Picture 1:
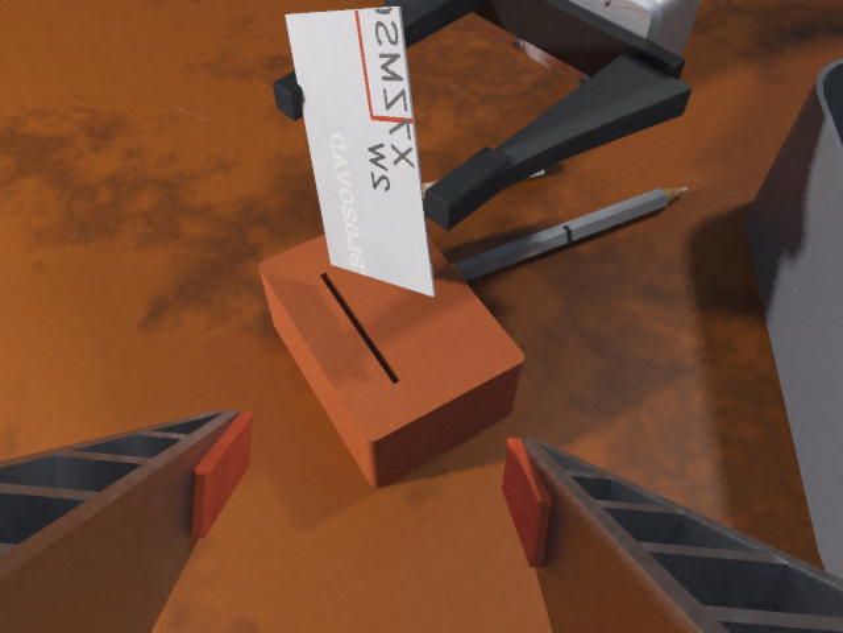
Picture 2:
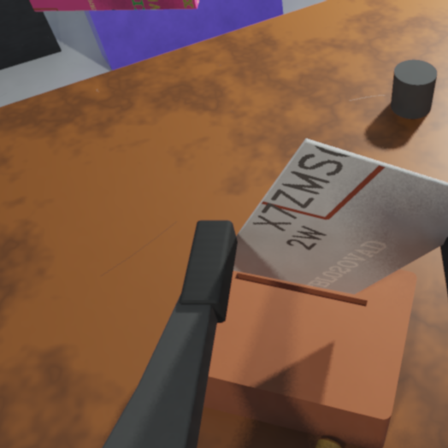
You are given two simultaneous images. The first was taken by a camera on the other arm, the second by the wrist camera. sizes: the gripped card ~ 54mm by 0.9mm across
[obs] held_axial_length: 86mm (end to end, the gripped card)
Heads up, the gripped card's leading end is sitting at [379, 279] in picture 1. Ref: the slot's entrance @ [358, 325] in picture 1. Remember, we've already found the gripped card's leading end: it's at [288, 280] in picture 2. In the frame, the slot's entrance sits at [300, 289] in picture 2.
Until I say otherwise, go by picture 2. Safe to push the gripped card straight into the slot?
Not yet. Tilt the gripped card's rear end 22.1° to the left and 19.6° further from the camera, pivoting on its tip. Roll it 14.0° clockwise, as seen from its rear end. Move the gripped card 4.0 mm to the right and 8.7 mm further from the camera. Then guide it straight in.
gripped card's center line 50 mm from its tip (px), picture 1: [357, 133]
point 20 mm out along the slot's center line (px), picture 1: [354, 291]
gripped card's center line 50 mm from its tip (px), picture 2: [347, 232]
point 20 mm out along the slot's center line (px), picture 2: [296, 260]
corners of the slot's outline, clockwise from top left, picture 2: [237, 272], [367, 300], [366, 306], [234, 278]
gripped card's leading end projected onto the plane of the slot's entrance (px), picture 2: [292, 308]
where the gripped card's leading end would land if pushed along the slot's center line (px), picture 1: [381, 314]

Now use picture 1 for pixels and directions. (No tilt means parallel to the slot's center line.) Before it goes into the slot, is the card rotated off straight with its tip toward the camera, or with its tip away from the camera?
It's rotated with its tip toward the camera.

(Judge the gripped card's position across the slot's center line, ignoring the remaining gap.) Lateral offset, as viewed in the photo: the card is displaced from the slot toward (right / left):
Right

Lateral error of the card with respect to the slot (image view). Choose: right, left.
Right
